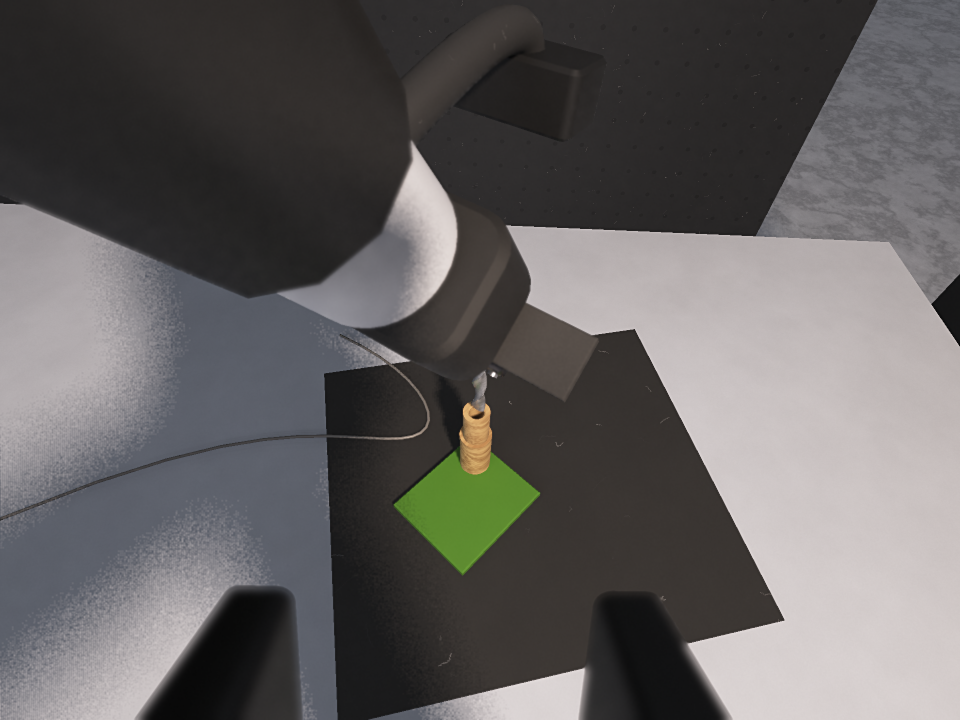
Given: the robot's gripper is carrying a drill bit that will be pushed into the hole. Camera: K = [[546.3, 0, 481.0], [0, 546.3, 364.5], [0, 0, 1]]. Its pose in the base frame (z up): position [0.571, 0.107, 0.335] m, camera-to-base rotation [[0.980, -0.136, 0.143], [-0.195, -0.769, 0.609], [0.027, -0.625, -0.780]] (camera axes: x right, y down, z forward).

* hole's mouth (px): (476, 411)
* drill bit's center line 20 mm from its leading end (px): (479, 388)
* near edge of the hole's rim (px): (476, 418)
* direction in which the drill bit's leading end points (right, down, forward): [-0.03, 0.59, 0.81]
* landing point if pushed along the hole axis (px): (477, 411)
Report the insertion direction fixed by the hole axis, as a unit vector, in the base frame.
[0.00, 0.00, -1.00]
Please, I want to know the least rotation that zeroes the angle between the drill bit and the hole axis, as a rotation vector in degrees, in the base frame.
[-3, 0, 0]
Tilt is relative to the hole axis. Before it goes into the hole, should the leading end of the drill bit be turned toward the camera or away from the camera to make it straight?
toward
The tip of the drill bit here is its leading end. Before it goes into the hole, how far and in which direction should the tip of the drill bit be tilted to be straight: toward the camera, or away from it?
3° toward the camera
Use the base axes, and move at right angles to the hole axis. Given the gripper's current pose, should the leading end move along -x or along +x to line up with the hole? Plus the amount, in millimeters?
-x, 1 mm
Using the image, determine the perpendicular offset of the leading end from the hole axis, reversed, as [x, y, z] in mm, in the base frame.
[-0.7, 0.1, 0.0]
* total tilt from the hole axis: 3°
